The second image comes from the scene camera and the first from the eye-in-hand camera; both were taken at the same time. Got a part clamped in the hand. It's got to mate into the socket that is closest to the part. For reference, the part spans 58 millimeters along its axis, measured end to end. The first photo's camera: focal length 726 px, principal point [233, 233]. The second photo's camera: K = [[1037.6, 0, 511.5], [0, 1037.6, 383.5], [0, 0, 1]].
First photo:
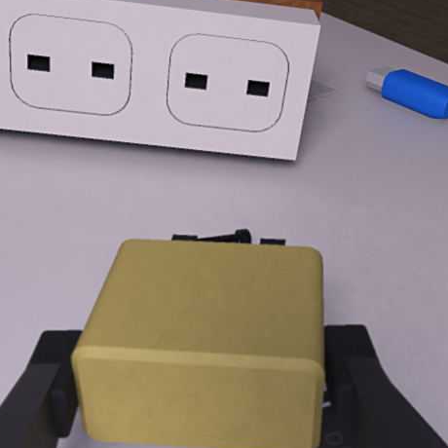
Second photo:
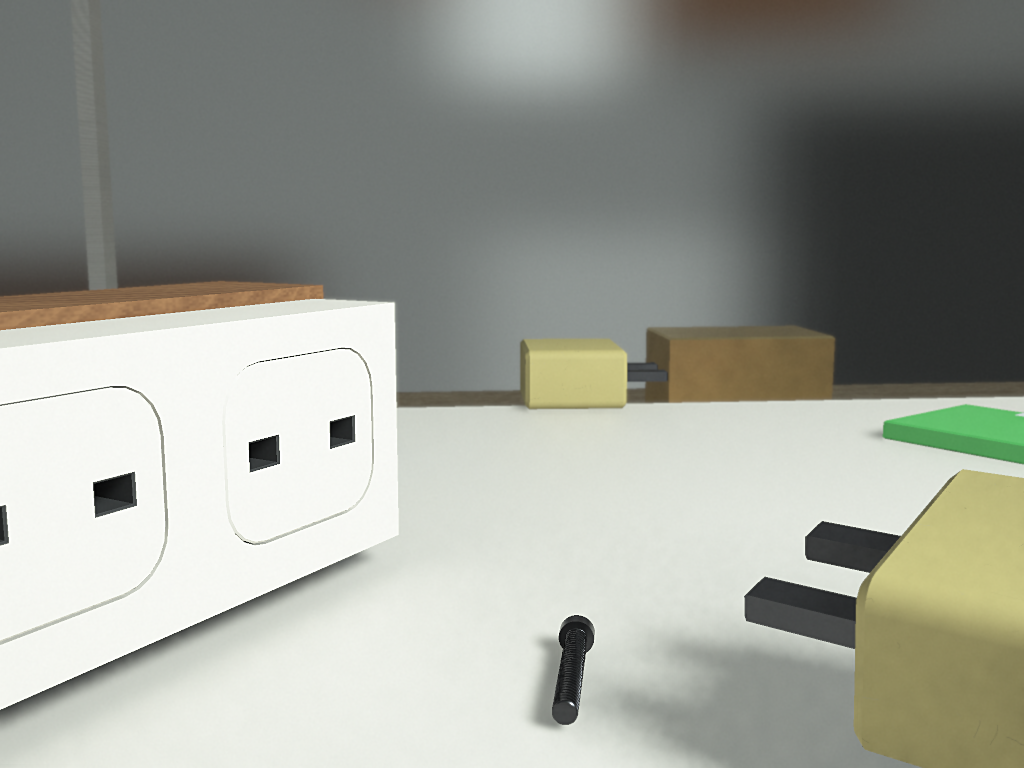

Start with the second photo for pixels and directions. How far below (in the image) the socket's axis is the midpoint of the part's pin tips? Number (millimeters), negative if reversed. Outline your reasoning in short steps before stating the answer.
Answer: Tip at [783, 566], socket at [305, 442]
Gap along the axis ≈ 91.3 mm
Pushed straight in, it lands at [308, 488]
Its miss has a component of 45.2 px toward the bottom of the picture
Scale that way ≈ 5.28 px/mm
Offset = 45.2 / 5.28 = 8.6 mm
Answer: 8.6
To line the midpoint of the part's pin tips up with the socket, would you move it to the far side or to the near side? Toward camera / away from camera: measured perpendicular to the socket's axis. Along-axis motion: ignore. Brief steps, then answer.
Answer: The second photo: tip at [783, 566], socket at [305, 442]
The first photo: tip at [229, 242], socket at [227, 84]
Let g be the gap along the axis, d the offset away from the second photo's camera, and s the offset downward in the second photo
s ≈ 8.5 mm
In the second photo it looks 71.3 mm out along the axis: 0.76 g + 0.65 d - 0.02 s = 71.3
In the first photo it looks -1.1 mm across the axis (right is positive): 0.89 d - 0.45 s = -1.1
Solving: g = 91.4 mm, d = 3.1 mm
Answer: Near side
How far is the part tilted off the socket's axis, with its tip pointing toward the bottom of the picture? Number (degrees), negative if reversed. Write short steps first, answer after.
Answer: Tip at [783, 566]
30 mm back along its center line: [1002, 615]
If it were straight, that would be at [1007, 604]
The difference has a component of 11.0 px toward the bottom of the picture
At about 7.66 px/mm, that's 11.0 / 7.66 = 1.4 mm
Its back end leans asin(1.4 / 30) = 3° that way, so its tip points toward the top of the picture
Answer: -3
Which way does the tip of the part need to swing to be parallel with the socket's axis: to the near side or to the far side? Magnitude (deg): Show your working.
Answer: Tip at [783, 566]
30 mm back along its center line: [1002, 615]
If it were straight, that would be at [1007, 604]
The difference has a component of 1.8 px to the near side
At about 0.54 px/mm, that's 1.8 / 0.54 = 3.3 mm
Its back end leans asin(3.3 / 30) = 6° that way, so its tip points to the far side
Answer: 6 degrees to the near side
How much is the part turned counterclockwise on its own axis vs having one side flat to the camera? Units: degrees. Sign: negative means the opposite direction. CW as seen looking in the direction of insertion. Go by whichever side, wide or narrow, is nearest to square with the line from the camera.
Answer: 28
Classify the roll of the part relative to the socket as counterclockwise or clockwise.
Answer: Counterclockwise
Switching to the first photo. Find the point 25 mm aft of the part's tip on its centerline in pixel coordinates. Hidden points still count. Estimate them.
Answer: [217, 301]
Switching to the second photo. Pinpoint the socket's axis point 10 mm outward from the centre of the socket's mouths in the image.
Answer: [347, 447]
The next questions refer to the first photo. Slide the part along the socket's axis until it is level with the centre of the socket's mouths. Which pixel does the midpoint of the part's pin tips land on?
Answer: [225, 109]
